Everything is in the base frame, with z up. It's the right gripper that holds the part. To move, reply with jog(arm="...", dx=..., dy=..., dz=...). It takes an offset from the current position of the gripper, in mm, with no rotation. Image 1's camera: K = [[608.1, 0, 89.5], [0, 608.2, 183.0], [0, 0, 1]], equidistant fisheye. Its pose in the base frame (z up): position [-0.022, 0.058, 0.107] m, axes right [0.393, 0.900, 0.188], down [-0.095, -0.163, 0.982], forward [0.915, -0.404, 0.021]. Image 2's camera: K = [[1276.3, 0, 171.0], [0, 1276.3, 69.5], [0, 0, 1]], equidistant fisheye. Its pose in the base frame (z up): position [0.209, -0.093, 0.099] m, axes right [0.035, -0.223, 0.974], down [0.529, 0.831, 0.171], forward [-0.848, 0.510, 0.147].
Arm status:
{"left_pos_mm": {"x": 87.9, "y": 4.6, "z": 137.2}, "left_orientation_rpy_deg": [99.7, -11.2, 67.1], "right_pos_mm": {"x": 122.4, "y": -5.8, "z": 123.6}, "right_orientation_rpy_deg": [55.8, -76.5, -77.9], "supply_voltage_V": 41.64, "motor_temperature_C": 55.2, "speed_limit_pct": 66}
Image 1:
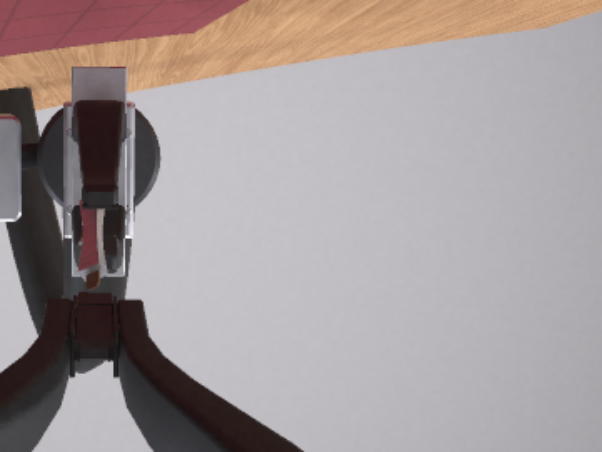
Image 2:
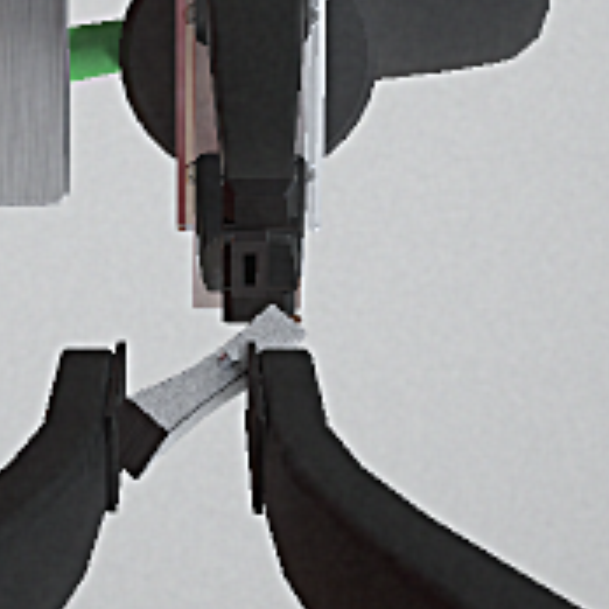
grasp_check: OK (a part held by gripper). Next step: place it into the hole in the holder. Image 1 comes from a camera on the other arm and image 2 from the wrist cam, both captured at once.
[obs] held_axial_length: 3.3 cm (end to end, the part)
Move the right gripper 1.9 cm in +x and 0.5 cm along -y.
jog(arm="right", dx=19.0, dy=-5.0, dz=0.0)
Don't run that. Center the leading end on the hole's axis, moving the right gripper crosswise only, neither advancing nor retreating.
jog(arm="right", dx=-0.2, dy=1.6, dz=-4.4)
